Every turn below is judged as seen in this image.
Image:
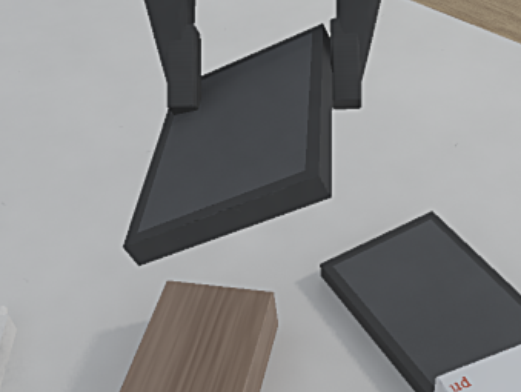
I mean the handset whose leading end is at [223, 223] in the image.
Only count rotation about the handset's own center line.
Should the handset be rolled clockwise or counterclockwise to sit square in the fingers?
Clockwise

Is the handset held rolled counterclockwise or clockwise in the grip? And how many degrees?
Counterclockwise, 22°
